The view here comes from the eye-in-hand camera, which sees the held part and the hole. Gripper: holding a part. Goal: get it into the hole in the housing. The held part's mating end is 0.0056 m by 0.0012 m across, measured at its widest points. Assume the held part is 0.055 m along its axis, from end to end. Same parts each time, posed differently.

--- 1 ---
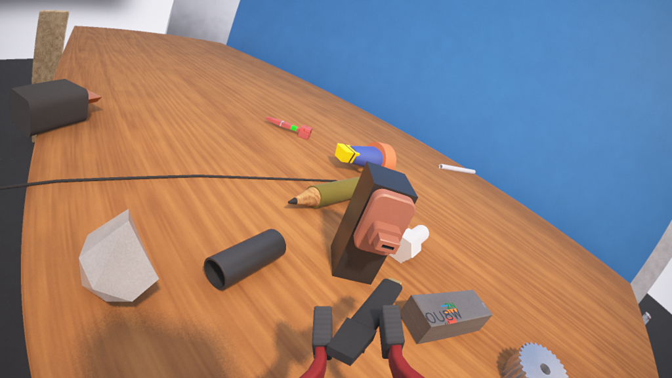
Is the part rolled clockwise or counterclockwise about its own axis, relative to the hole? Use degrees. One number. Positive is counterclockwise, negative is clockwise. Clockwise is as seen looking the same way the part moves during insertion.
9.6
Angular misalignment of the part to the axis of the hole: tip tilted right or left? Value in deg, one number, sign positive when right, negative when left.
22.2
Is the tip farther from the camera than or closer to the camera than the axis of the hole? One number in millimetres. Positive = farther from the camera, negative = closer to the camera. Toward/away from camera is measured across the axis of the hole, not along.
5.0
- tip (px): (395, 280)
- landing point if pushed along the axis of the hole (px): (388, 255)
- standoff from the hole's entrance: 17.3 mm

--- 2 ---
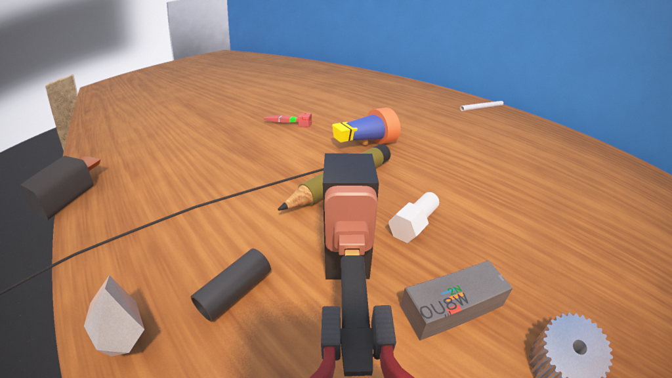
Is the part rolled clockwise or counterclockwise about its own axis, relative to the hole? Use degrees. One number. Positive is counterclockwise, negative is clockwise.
0.0
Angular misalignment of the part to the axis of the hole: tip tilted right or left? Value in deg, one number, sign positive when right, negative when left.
0.0
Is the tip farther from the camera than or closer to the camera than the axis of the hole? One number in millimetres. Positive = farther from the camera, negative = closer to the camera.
0.0
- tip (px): (352, 250)
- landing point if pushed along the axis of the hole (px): (351, 250)
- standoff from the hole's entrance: 0.3 mm

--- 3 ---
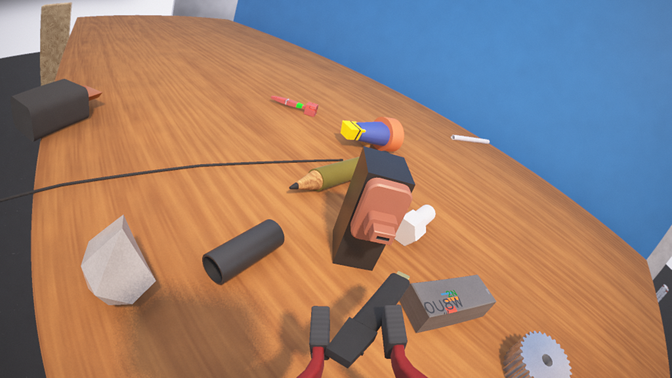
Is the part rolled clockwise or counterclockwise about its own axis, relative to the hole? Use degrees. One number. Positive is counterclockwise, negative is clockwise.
6.7
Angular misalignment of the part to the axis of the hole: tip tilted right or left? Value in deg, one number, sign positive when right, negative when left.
26.0
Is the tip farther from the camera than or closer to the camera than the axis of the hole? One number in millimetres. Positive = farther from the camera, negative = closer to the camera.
6.6
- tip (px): (403, 274)
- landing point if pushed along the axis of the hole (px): (397, 246)
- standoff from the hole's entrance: 17.9 mm

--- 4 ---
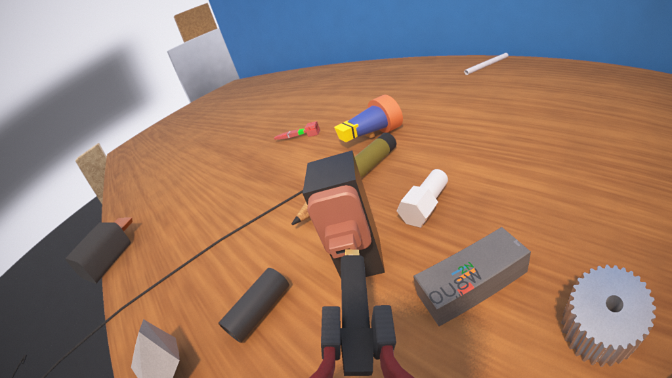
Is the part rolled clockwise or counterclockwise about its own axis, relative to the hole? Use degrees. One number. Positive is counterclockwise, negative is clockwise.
-19.4
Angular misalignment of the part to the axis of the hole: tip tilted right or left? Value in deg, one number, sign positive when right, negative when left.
0.0
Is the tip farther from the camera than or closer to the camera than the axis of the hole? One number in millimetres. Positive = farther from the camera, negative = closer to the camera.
-1.1
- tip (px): (351, 250)
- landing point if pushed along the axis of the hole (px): (351, 249)
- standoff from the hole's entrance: 0.8 mm

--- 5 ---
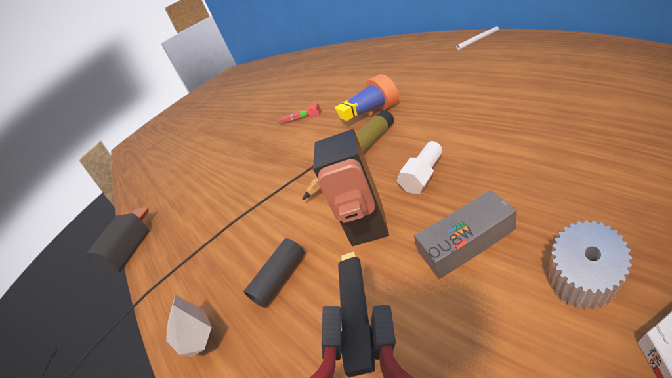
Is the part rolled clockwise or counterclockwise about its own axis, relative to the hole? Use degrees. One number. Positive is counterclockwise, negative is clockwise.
1.5
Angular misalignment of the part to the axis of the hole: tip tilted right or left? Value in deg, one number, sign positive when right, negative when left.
-1.1
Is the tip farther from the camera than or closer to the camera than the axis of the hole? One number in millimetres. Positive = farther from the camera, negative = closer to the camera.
-2.4
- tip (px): (348, 254)
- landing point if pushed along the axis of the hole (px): (345, 213)
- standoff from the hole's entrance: 26.7 mm

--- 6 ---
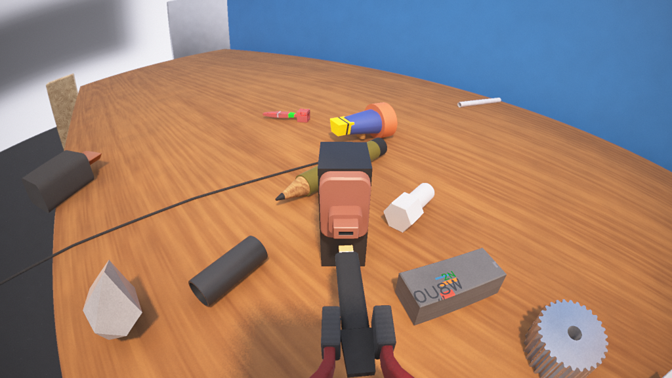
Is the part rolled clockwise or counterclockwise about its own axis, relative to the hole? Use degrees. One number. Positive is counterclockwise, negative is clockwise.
0.0
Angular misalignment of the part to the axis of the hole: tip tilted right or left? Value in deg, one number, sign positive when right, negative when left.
-3.7
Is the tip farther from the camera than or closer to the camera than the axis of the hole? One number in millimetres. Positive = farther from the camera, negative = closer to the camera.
1.2
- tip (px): (345, 246)
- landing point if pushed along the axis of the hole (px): (345, 235)
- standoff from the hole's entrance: 6.9 mm

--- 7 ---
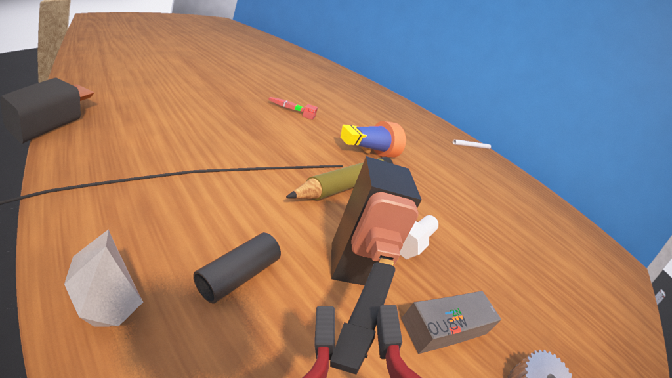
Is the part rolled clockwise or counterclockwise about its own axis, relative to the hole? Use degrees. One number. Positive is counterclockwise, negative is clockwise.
17.0
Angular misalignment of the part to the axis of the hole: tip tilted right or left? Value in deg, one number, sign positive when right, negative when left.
18.7
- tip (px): (387, 260)
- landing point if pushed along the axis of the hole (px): (386, 257)
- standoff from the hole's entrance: 1.4 mm

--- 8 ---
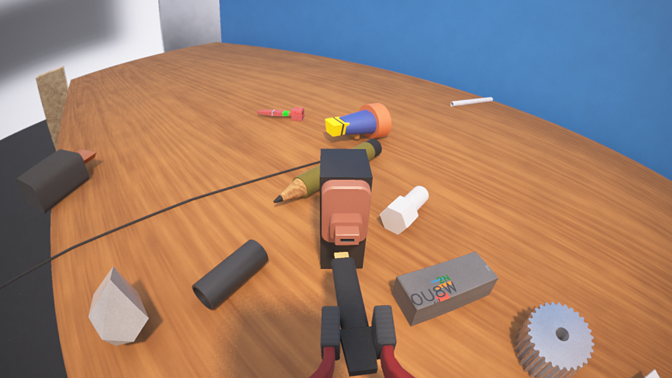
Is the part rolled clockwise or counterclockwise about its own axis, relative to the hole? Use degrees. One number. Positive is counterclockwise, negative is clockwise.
1.4
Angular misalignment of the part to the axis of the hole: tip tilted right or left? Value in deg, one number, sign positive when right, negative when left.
-4.9
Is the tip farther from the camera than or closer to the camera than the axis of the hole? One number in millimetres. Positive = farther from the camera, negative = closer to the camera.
-1.7
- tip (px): (341, 253)
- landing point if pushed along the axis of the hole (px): (340, 238)
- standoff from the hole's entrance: 9.5 mm
